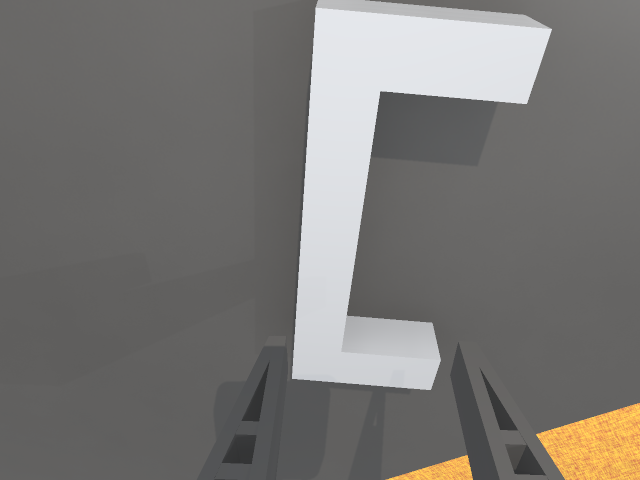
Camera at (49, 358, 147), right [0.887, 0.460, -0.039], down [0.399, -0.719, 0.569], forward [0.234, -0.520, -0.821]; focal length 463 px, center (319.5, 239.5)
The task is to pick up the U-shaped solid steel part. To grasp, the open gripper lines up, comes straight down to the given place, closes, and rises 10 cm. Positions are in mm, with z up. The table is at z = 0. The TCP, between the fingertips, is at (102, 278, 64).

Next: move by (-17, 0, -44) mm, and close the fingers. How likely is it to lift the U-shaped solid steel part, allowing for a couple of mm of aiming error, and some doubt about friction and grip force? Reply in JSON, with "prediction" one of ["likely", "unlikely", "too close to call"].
{"prediction": "too close to call"}

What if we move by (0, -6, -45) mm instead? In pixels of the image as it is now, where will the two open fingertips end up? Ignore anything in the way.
(292, 265) and (418, 268)

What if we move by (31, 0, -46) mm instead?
(377, 285) and (500, 289)
